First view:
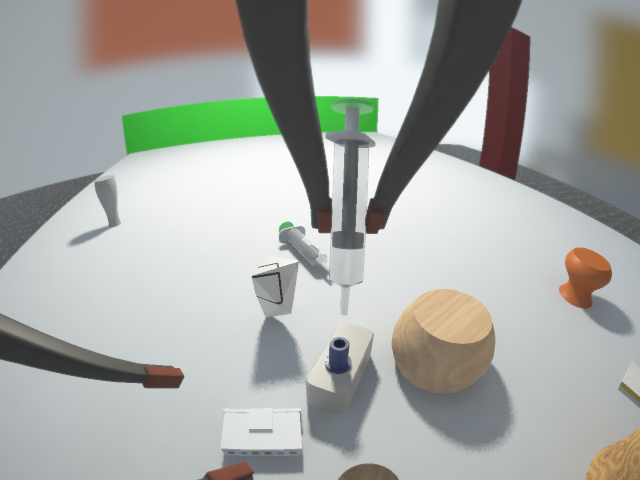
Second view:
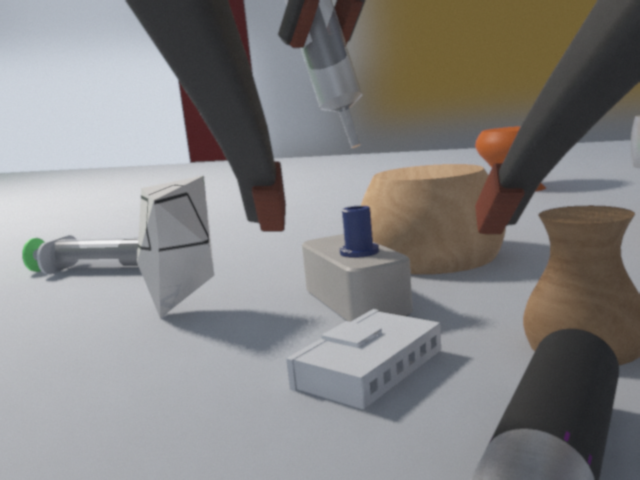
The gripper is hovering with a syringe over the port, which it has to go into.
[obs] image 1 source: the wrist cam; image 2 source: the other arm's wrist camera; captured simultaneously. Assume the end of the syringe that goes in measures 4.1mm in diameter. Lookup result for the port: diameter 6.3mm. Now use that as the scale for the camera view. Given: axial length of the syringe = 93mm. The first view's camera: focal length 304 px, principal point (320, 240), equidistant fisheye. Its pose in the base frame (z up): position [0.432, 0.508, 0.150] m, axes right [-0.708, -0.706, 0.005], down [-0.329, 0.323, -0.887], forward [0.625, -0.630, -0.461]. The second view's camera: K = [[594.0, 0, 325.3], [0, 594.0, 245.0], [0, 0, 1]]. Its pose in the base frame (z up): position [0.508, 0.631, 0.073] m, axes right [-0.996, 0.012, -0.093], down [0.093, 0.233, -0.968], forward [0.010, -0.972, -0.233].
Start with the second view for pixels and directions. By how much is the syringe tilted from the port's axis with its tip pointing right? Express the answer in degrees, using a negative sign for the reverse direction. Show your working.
Tip at (355, 146)
30 mm back along its center line: (328, 63)
If it were straight, that would be at (348, 54)
The difference has a component of 20.5 px left
At about 2.98 px/mm, that's 20.5 / 2.98 = 6.9 mm
Its back end leans asin(6.9 / 30) = 13° that way, so its tip points right
=> 13
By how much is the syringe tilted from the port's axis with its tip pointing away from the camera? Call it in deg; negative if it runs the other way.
-15
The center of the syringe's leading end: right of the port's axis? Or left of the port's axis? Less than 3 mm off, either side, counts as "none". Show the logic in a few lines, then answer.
Tip at (355, 146), port at (355, 207)
Gap along the axis ≈ 21.3 mm
Pushed straight in, it lands at (360, 207)
Its miss has a component of 4.9 px right
Scale that way ≈ 2.86 px/mm
Offset = 4.9 / 2.86 = 1.7 mm
=> none
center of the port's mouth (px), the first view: (339, 343)
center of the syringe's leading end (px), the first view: (343, 314)
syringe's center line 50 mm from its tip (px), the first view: (349, 202)
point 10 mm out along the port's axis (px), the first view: (340, 329)
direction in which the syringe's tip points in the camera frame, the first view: [-0.03, 0.99, 0.14]
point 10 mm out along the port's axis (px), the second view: (353, 179)
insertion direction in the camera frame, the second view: [0.09, 0.97, 0.23]
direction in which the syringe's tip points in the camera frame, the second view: [0.31, 0.95, -0.04]
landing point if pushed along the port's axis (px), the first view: (341, 345)
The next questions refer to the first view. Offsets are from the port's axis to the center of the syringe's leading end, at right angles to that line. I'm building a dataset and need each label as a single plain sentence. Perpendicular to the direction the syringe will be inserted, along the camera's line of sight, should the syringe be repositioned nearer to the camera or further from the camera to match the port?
It should be repositioned further from the camera.
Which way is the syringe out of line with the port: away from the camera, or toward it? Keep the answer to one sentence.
It is out of line toward the camera.
